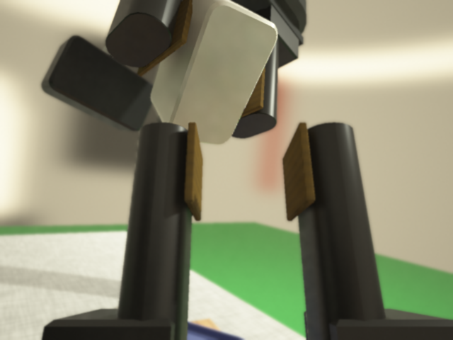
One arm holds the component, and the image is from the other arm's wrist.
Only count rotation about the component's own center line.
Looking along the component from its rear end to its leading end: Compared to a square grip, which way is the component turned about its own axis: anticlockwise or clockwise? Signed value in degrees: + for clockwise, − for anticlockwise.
20
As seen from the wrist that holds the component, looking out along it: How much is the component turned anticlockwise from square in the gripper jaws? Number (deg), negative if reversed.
-20
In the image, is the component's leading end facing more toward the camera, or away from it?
toward
